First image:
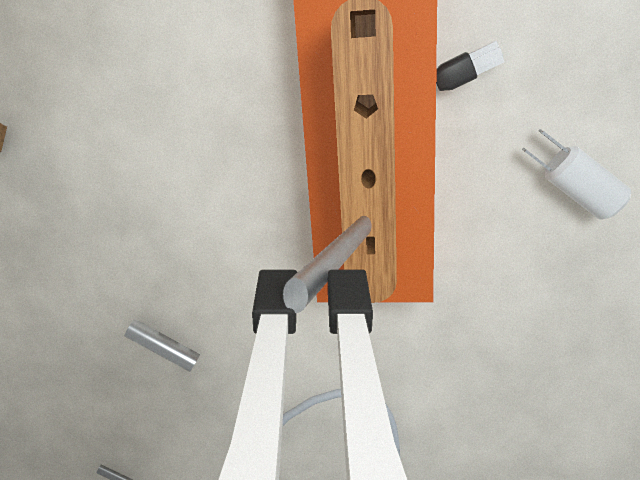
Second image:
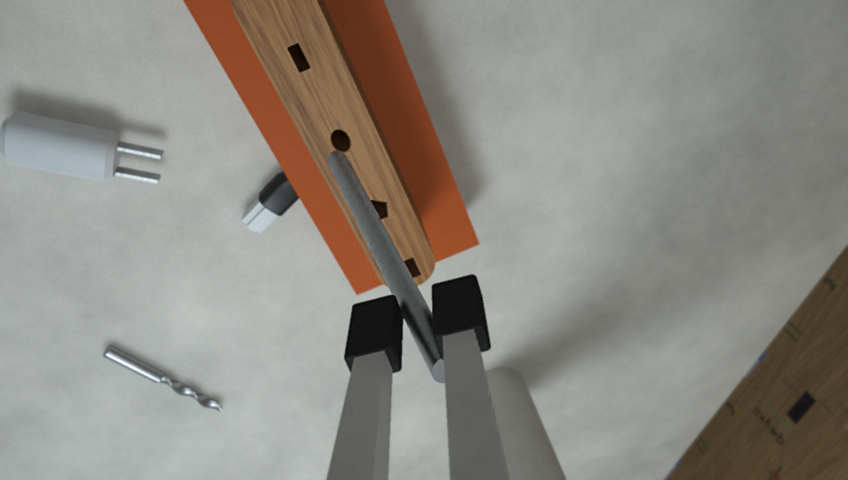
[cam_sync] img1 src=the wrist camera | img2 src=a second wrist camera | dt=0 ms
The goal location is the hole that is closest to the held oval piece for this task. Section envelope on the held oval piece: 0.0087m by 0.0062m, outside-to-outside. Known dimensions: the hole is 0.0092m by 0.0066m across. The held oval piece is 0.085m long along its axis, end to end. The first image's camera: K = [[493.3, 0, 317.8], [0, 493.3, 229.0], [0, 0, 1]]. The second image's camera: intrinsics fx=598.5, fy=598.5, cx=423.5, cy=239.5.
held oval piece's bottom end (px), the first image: [363, 226]
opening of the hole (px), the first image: [368, 179]
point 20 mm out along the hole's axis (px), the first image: [366, 191]
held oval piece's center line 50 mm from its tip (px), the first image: [332, 258]
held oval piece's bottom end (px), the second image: [338, 162]
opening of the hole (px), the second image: [340, 141]
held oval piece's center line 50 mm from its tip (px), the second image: [390, 263]
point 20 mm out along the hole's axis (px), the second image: [344, 165]
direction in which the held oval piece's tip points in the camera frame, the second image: [-0.36, -0.59, 0.72]
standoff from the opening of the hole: 36.8 mm
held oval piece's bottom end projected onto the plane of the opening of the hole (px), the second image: [331, 117]
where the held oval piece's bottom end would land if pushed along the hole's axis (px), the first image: [367, 199]

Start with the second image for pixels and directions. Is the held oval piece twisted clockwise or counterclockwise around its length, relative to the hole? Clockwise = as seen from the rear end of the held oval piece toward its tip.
clockwise

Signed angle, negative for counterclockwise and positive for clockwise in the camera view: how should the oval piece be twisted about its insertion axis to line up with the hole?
-5°

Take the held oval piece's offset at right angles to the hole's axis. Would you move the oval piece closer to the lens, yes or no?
No

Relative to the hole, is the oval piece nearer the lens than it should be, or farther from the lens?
Nearer

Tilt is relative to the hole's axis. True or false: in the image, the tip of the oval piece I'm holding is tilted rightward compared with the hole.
False

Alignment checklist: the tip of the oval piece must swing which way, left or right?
right

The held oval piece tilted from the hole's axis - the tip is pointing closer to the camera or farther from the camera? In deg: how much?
closer, 6 degrees

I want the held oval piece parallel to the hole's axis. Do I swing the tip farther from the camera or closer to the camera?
farther
